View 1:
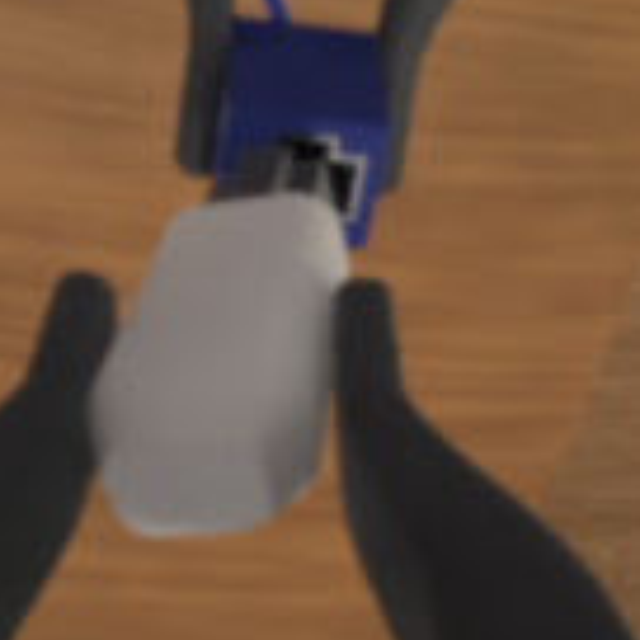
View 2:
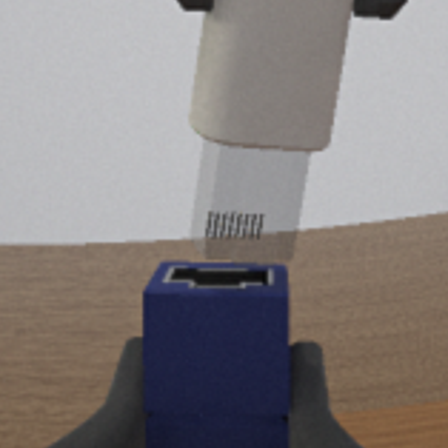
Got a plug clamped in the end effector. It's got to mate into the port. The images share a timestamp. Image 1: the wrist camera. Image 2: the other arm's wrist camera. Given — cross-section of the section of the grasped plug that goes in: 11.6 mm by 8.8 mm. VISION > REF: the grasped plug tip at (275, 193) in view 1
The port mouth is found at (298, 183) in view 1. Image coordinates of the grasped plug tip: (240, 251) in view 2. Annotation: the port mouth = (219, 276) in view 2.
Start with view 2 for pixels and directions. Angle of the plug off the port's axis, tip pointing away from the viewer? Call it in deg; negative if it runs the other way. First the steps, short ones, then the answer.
If it were straight, the plug would be seen about 78° from end-on
It's seen about 70° from end-on
Its tail end leans 78 - 70 = 8° toward the viewer, so its tip points away from the viewer
Answer: 8

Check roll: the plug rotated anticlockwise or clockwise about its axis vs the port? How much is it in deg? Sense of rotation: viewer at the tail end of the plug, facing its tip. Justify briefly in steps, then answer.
Across its tip, its midline runs from (195, 249) to (282, 251)
Matched to the port, that would run from (194, 243) to (286, 257)
So it's rolled about 21° anticlockwise
Answer: anticlockwise, 21°

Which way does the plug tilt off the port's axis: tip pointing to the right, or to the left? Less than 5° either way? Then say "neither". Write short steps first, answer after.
Tip at (240, 251)
30 mm back along its center line: (276, 17)
If it were straight, that would be at (241, 15)
The difference has a component of 34.2 px to the right
At about 8.11 px/mm, that's 34.2 / 8.11 = 4.2 mm
Its tail end leans asin(4.2 / 30) = 8° that way, so its tip points to the left
Answer: left

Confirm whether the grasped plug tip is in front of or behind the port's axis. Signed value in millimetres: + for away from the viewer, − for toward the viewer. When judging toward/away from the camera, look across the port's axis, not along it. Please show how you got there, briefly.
View 2: tip at (240, 251), port at (219, 276)
View 1: tip at (275, 193), port at (298, 183)
Let g be the gap along the axis, d the offset away from view 2's camera, and s the offset to the right in view 2
s ≈ 2.6 mm
In view 2 it looks 3.2 mm out along the axis: 0.97 g + 0.24 d = 3.2
In view 1 it looks 1.0 mm out along the axis: 0.53 g + 0.84 d - 0.13 s = 1.0
Solving: g = 3.4 mm, d = -0.6 mm
Answer: -0.6
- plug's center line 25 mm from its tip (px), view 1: (243, 300)
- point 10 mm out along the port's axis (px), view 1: (301, 234)
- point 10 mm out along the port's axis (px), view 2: (219, 200)
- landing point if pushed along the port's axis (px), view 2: (240, 277)
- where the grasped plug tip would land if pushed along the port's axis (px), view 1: (275, 176)
